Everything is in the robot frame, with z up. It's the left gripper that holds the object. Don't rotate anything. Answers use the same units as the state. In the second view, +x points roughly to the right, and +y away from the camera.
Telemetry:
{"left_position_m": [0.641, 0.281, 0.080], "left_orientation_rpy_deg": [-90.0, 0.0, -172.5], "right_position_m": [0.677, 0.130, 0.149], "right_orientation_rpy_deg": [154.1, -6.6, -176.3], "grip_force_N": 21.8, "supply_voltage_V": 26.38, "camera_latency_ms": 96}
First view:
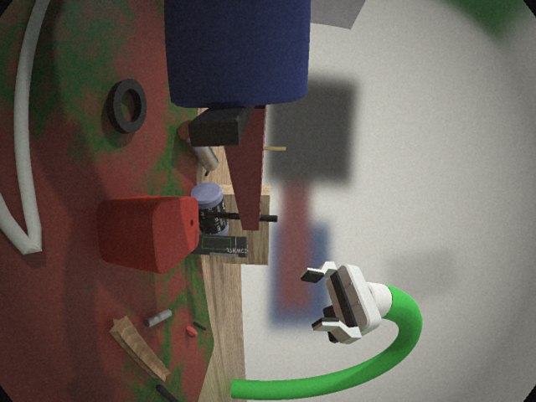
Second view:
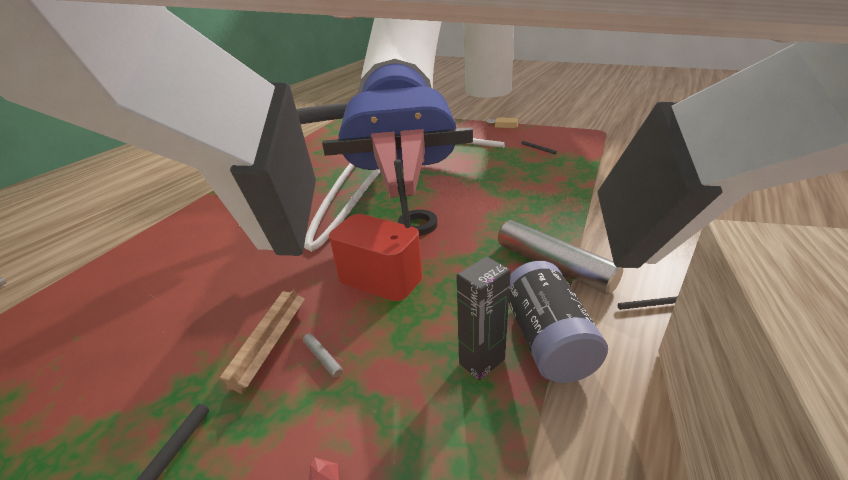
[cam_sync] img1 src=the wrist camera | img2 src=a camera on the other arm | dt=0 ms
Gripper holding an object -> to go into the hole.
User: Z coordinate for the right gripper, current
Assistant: 0.149
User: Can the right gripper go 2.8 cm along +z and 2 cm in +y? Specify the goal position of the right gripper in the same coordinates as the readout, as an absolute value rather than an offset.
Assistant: [0.677, 0.150, 0.177]
